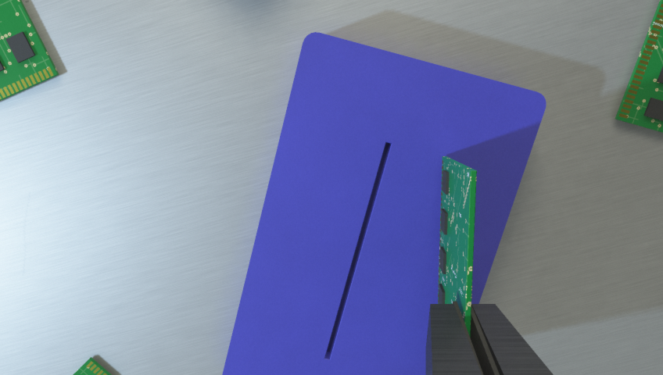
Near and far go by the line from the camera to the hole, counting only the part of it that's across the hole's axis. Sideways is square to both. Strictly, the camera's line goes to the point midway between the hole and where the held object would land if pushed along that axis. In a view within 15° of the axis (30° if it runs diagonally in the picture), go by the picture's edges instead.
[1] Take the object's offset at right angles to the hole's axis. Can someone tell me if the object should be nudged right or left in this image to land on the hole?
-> It should be nudged left.
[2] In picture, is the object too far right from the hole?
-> Yes
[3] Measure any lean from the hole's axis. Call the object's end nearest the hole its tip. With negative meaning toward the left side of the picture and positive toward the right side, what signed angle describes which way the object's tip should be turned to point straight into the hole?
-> -3°
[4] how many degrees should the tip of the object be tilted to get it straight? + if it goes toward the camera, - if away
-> +6°
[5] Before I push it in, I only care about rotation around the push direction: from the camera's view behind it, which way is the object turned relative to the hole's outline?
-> Counterclockwise
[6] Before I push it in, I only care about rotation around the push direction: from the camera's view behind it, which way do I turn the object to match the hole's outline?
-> Clockwise
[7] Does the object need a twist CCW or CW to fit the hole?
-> It needs a 15° twist CW.
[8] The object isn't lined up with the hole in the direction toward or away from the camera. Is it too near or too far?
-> Too far
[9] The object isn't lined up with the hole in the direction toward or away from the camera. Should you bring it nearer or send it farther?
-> Nearer
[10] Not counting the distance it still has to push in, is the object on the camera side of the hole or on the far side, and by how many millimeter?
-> On the far side, 17 mm.
